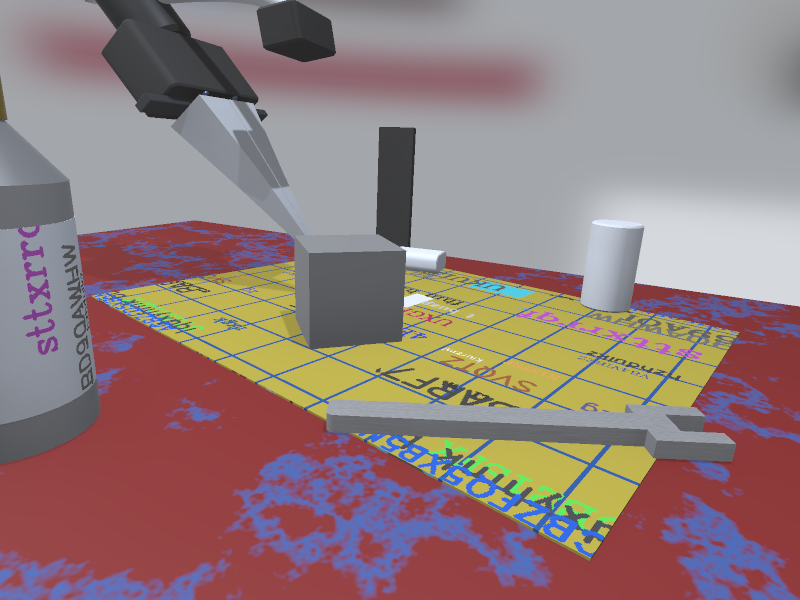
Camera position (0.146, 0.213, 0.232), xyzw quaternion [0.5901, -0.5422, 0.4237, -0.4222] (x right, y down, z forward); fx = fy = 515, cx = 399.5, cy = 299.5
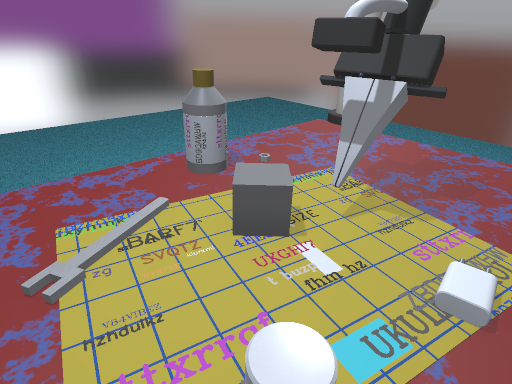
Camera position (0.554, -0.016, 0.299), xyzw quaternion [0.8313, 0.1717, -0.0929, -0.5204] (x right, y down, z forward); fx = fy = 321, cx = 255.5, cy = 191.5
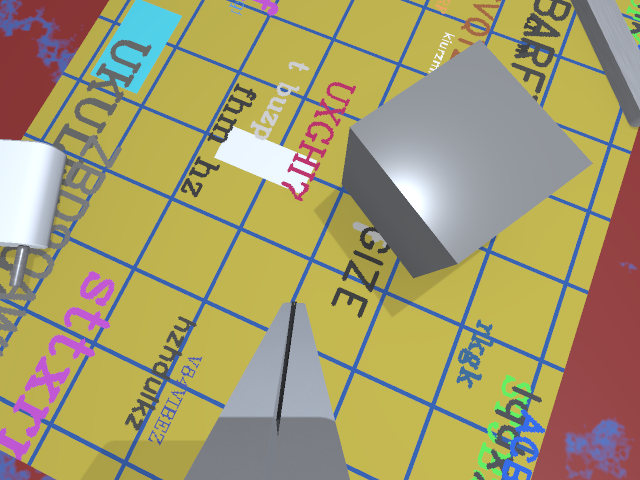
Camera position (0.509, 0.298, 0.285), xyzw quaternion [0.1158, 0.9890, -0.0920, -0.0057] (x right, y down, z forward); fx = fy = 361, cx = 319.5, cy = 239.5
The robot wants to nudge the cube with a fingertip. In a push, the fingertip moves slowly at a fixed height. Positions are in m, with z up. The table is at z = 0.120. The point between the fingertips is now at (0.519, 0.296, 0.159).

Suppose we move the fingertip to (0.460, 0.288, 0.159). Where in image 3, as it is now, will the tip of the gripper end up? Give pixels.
(450, 246)

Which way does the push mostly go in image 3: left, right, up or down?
right

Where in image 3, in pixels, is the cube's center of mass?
(442, 175)

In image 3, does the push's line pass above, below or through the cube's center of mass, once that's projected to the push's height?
Below it

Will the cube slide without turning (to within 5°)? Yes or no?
No
